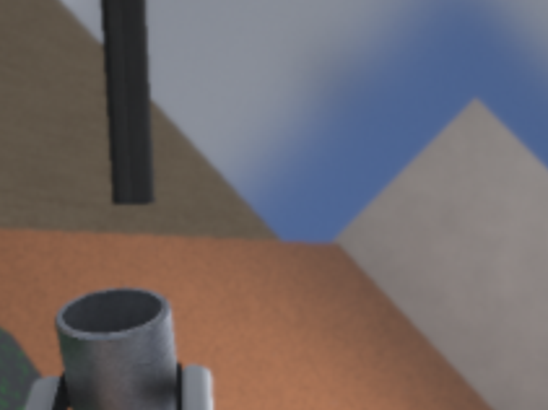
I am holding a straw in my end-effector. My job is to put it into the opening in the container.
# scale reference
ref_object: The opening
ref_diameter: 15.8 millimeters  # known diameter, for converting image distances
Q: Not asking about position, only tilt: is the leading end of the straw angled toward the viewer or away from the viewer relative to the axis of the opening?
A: Toward
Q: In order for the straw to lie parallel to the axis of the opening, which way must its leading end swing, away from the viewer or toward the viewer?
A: Away
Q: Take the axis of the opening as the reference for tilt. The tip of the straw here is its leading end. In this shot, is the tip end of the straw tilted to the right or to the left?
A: It's tilted to the left.
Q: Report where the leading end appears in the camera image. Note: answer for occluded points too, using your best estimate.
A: [133, 203]
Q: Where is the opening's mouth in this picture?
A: [112, 310]
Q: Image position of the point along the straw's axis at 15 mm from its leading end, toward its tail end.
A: [128, 99]
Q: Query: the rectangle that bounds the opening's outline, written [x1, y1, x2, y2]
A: [62, 289, 161, 333]
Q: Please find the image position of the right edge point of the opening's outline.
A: [161, 304]
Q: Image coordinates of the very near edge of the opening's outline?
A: [114, 332]
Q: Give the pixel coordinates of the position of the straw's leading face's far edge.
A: [132, 201]
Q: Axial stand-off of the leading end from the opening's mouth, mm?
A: 17 mm
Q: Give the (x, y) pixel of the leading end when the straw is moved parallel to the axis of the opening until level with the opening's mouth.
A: [147, 306]
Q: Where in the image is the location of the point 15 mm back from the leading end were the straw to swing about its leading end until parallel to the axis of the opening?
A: [121, 101]
